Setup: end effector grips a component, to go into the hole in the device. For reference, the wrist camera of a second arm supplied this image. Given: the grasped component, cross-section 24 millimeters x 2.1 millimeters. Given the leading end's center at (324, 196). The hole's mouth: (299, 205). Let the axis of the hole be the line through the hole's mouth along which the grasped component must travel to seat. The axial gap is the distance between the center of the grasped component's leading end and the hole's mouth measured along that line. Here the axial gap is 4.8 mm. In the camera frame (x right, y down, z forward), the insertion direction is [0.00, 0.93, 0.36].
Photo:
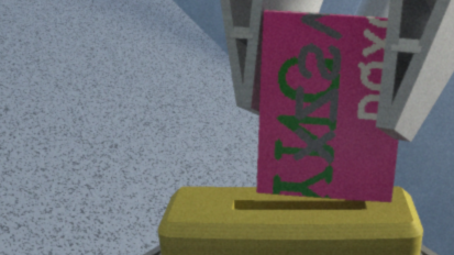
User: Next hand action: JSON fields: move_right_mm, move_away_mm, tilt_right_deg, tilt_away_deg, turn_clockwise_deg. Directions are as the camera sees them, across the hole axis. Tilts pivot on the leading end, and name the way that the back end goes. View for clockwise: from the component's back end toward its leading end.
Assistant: {"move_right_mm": -4.5, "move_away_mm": 5.0, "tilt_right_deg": -3, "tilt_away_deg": -8, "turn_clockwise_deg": -4}
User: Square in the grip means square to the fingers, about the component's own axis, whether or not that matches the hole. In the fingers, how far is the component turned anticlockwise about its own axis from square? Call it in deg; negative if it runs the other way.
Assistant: 24
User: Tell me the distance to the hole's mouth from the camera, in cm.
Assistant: 10.2 cm
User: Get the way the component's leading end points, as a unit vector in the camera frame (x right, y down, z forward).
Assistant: [-0.06, 0.97, 0.22]
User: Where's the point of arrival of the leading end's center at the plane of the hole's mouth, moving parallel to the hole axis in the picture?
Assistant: (323, 219)
